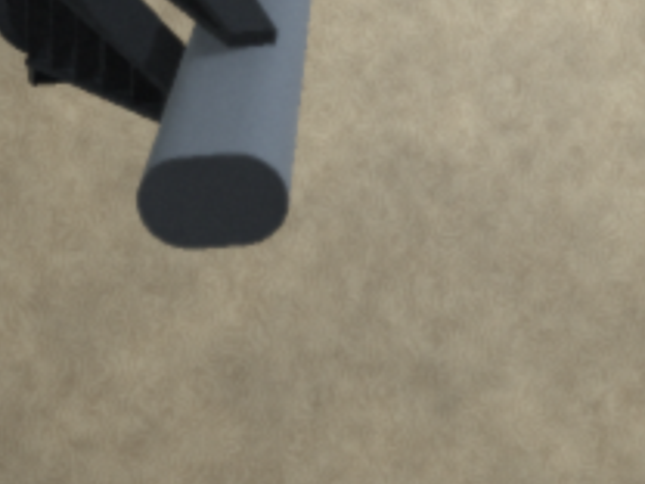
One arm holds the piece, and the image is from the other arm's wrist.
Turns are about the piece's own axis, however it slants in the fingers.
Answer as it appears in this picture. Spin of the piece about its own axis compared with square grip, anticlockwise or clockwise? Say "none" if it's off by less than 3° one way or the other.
anticlockwise
